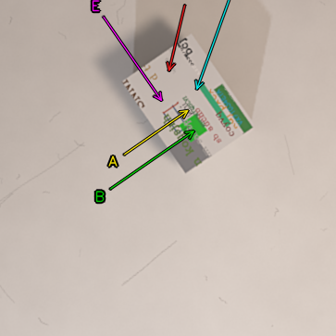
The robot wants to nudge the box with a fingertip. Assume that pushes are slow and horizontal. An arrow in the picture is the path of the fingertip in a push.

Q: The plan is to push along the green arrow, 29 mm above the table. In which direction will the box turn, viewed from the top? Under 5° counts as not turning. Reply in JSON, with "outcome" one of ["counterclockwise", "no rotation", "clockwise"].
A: {"outcome": "counterclockwise"}

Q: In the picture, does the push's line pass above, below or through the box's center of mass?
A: Below it

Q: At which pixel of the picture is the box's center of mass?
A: (189, 107)

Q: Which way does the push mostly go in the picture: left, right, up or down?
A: right

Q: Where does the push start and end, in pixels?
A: From (110, 188) to (193, 131)
